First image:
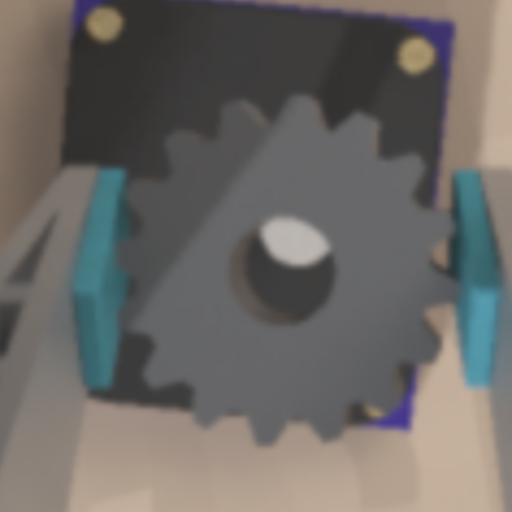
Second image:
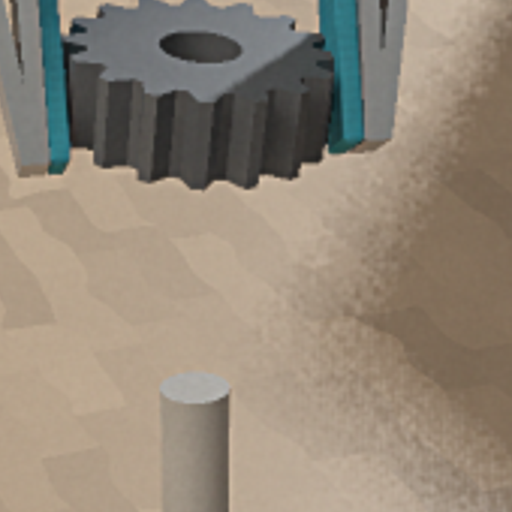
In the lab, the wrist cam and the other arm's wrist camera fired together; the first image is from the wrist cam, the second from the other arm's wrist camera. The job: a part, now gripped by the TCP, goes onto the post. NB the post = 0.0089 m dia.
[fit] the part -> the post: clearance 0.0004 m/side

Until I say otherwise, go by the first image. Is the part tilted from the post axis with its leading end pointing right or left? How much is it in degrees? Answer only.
right, 5 degrees
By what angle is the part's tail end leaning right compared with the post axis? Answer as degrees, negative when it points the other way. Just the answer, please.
-5
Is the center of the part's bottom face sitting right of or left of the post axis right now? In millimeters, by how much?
0 mm
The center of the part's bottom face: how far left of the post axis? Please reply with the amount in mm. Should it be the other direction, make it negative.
0
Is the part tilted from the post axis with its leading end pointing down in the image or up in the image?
down
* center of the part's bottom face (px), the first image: (293, 265)
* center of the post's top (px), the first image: (298, 228)
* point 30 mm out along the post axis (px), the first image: (294, 254)
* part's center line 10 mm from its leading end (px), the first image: (282, 272)
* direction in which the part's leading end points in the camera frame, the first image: [0.10, -0.06, 0.99]
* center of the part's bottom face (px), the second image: (192, 132)
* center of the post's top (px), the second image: (194, 387)
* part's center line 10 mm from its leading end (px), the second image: (200, 49)
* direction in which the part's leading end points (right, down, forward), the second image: [-0.07, 0.77, 0.63]
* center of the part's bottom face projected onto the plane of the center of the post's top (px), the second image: (194, 384)
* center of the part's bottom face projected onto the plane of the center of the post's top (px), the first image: (298, 234)
